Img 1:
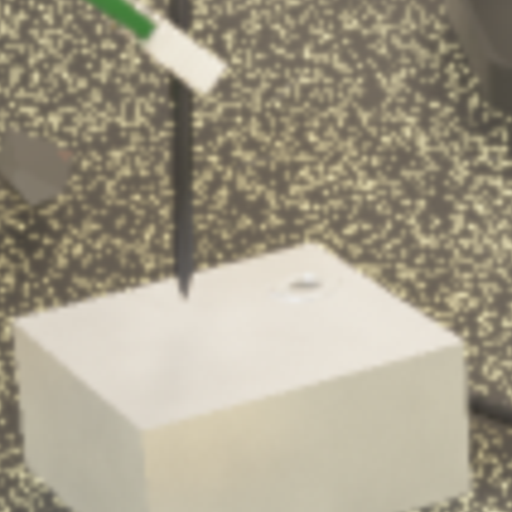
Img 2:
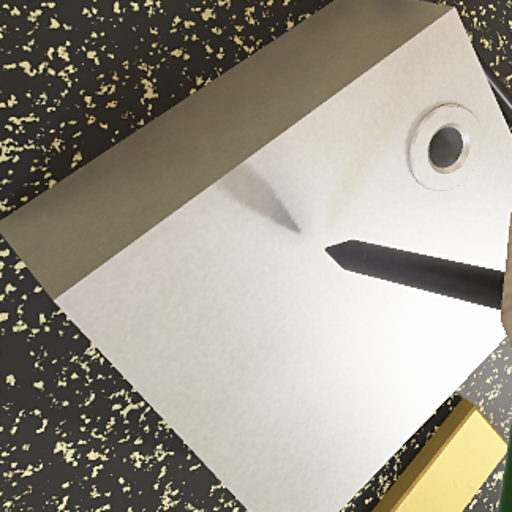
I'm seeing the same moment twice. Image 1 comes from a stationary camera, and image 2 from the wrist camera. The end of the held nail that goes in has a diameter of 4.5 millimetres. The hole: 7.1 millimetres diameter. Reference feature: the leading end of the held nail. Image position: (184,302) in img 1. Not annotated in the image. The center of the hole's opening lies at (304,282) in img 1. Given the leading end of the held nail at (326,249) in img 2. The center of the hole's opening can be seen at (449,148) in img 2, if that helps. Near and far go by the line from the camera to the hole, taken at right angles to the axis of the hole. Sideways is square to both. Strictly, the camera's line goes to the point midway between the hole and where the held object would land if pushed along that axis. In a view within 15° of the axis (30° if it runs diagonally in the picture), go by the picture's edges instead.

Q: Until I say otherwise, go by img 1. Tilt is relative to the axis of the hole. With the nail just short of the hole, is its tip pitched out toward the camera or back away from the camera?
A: Out toward the camera

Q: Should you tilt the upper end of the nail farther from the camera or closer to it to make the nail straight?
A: closer

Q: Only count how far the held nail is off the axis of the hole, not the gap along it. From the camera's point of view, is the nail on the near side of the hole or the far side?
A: The near side.

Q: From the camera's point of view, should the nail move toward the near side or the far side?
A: Toward the far side.

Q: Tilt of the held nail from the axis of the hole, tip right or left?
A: Left

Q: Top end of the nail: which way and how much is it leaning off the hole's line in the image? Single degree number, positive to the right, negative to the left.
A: 3°
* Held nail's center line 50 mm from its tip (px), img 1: (180,53)
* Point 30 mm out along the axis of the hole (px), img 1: (295,143)
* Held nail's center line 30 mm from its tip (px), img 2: (453,279)
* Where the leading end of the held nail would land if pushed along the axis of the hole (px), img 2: (320,245)
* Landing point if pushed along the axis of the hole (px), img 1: (185,310)

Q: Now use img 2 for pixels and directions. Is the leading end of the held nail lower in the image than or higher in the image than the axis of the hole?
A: Lower

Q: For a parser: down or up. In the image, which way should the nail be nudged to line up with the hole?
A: up
